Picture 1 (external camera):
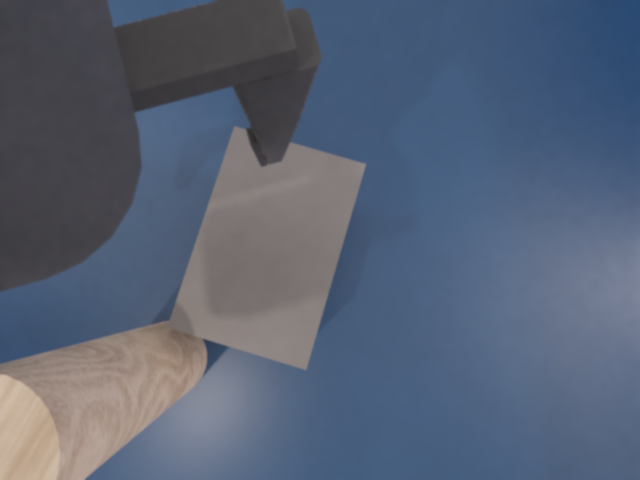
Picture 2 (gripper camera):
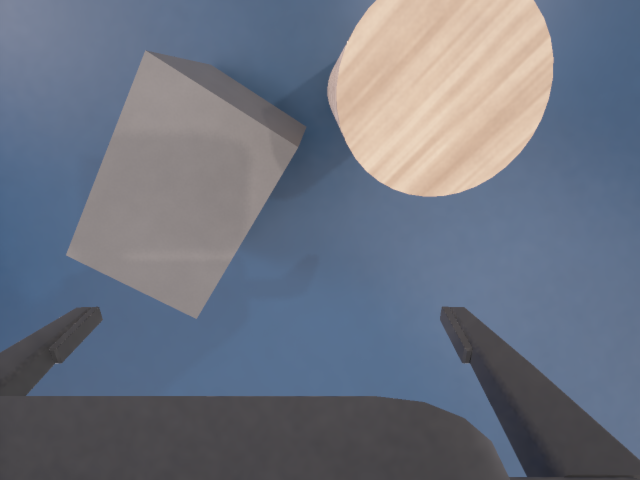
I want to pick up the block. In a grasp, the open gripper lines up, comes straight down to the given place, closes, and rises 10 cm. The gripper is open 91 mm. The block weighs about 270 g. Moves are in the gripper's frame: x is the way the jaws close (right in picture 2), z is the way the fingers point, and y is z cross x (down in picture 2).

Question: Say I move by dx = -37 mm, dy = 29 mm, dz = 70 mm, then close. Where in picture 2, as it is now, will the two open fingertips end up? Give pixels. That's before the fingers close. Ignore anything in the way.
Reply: [122, 279] and [310, 279]

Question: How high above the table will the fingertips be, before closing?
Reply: 38 mm

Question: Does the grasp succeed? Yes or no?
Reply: No

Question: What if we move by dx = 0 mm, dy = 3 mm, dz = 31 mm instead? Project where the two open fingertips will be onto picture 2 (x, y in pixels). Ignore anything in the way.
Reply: [153, 270] and [412, 270]

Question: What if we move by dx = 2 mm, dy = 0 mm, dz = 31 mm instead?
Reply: [159, 261] and [419, 261]
